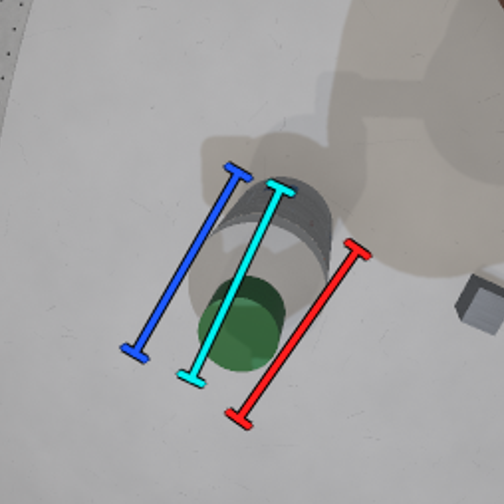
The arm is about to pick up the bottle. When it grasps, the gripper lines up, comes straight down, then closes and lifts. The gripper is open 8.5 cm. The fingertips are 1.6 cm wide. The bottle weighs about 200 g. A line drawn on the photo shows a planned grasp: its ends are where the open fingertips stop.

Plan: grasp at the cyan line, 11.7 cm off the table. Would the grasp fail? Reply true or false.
false
